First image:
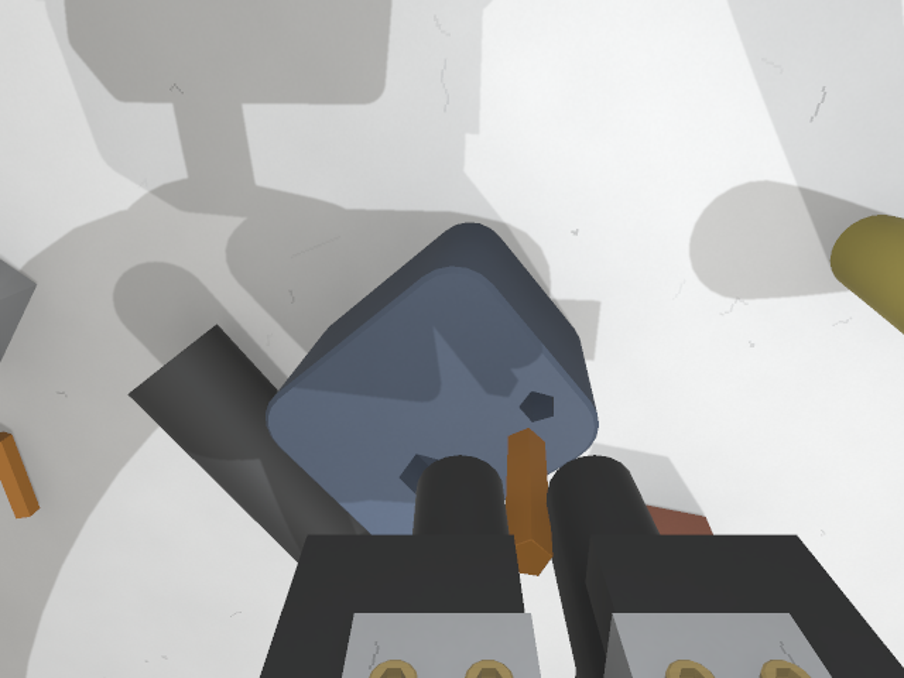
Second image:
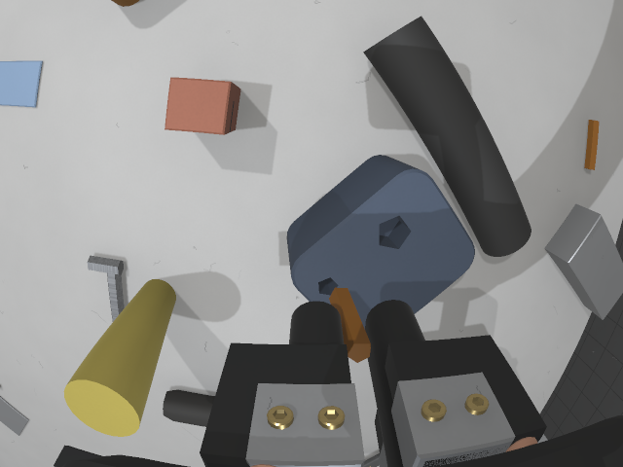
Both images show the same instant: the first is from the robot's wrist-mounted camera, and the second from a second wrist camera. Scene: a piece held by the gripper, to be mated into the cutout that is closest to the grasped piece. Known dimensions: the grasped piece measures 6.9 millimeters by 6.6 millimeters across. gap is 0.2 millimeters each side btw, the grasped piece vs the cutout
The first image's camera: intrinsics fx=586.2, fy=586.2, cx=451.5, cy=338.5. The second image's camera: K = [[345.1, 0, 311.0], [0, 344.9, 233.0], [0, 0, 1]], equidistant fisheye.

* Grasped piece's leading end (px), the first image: (525, 443)
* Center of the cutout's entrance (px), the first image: (537, 406)
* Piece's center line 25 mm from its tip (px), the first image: (526, 537)
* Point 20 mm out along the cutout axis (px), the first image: (541, 465)
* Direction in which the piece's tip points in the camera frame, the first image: [0.11, -0.40, 0.91]
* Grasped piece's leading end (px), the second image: (339, 295)
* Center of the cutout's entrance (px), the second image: (327, 286)
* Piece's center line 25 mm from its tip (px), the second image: (356, 342)
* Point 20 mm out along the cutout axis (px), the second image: (337, 318)
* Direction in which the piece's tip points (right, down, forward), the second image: [-0.11, -0.34, 0.94]
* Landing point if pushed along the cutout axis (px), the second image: (334, 281)
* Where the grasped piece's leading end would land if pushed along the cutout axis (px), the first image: (525, 415)
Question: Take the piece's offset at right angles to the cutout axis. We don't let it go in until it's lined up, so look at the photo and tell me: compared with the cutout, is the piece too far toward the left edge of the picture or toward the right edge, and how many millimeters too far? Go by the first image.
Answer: Toward the left edge, 2.6 mm
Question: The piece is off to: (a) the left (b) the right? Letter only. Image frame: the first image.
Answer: a
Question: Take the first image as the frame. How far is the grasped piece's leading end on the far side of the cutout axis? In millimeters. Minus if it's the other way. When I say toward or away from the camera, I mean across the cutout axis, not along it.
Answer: 1.9
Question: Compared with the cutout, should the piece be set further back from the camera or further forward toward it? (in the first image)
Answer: Further forward
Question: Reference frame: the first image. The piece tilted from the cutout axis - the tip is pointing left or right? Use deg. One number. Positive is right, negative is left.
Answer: 0
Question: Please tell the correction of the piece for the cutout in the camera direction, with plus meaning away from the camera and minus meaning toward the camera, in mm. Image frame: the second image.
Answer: +1.3 mm
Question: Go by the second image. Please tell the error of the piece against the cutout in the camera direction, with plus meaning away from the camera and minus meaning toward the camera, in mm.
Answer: -1.3 mm
